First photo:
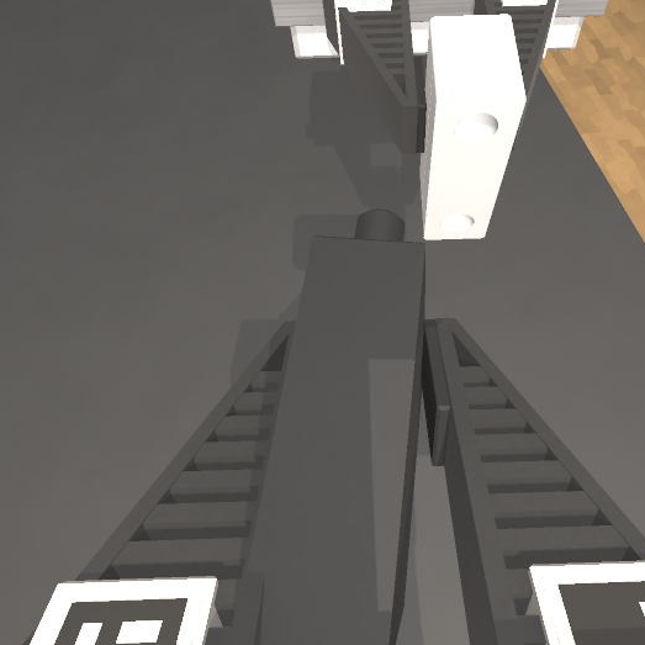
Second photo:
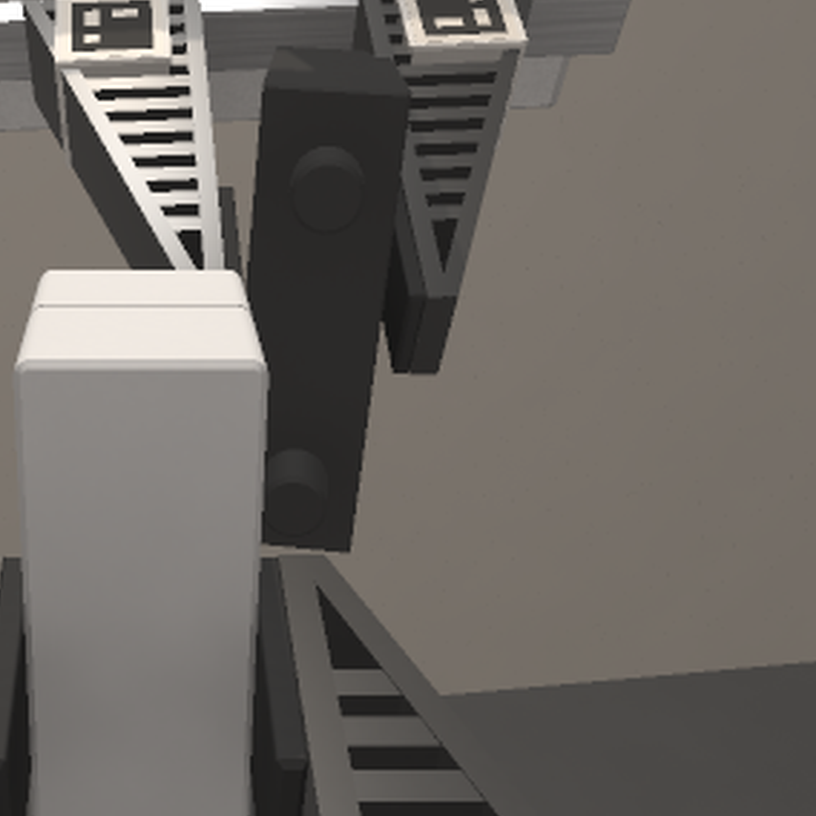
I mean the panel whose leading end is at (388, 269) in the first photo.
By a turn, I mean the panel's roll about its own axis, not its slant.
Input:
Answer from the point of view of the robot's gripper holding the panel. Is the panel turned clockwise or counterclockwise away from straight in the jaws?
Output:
counterclockwise

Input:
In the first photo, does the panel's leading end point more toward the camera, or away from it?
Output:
away
